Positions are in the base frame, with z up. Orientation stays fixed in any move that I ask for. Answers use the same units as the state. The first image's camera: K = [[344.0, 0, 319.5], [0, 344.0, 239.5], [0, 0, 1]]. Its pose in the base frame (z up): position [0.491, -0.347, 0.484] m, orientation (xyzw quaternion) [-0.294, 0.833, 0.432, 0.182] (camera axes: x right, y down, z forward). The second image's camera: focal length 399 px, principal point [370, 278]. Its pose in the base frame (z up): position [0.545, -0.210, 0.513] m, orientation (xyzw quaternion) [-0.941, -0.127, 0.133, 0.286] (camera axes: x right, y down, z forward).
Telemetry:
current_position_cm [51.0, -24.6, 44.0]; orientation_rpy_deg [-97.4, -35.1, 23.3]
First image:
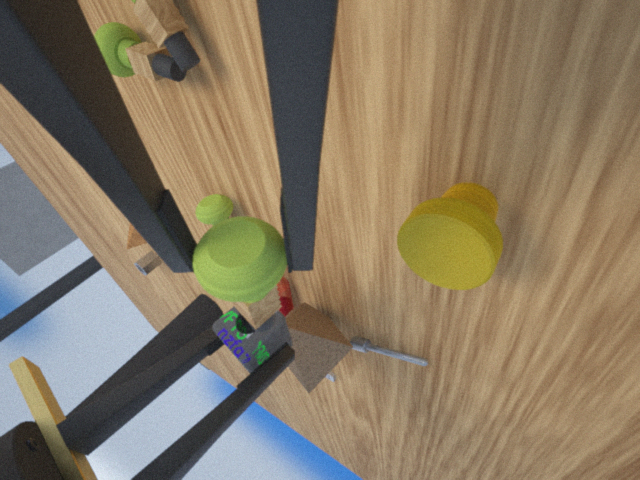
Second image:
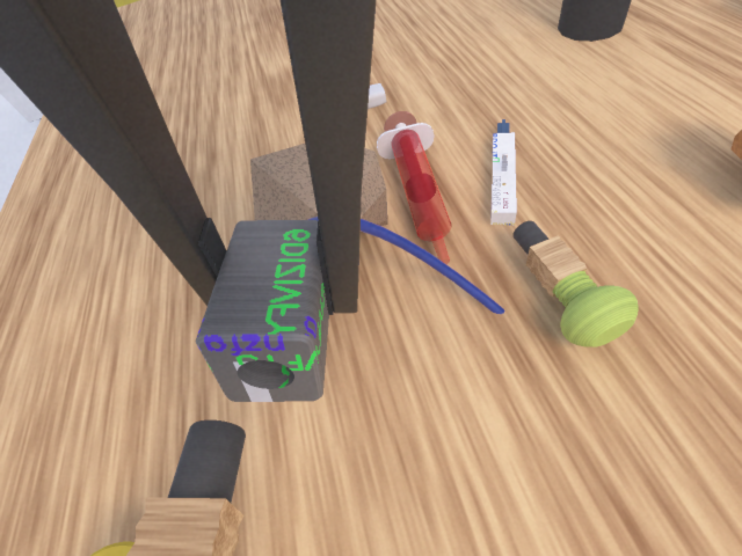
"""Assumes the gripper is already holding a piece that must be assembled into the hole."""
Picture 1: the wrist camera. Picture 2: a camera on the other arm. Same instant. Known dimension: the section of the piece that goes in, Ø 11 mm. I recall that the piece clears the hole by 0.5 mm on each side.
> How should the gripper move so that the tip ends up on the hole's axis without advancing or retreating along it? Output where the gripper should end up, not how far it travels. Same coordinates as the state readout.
[51.8, -24.3, 44.2]
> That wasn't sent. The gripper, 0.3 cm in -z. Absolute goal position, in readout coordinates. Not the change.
[51.0, -24.6, 43.7]
